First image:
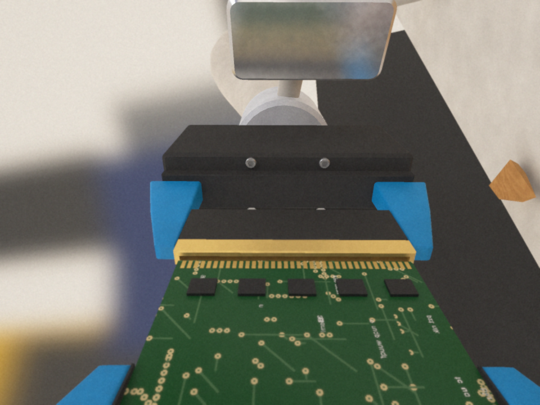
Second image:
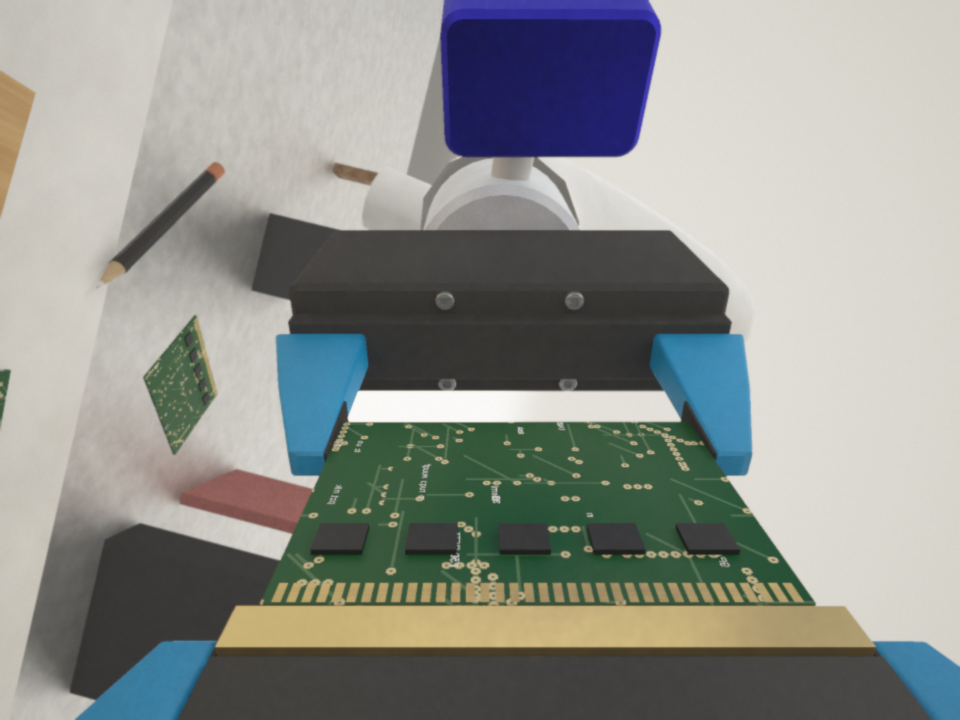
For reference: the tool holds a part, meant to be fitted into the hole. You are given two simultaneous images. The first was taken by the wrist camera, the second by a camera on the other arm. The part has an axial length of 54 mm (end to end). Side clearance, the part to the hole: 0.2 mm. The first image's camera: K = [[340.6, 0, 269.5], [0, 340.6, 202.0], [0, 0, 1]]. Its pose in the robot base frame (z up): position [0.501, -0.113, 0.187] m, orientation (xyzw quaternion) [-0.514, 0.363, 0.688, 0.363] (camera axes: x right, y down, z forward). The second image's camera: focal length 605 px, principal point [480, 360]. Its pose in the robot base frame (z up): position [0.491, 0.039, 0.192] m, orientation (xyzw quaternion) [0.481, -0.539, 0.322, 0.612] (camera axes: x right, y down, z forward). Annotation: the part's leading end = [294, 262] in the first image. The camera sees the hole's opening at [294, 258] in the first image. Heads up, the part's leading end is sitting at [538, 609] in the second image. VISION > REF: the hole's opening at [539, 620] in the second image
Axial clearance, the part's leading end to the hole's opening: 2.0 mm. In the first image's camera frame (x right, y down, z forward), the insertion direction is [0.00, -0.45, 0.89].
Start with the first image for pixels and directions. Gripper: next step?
It's lined up and straight, so slide it straight in.
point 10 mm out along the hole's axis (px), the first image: [296, 279]
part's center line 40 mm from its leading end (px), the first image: [306, 376]
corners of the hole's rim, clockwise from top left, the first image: [182, 255], [406, 256], [405, 261], [183, 260]
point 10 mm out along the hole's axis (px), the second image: [533, 568]
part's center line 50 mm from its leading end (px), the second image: [516, 432]
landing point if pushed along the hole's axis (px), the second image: [539, 620]
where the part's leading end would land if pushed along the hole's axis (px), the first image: [294, 258]
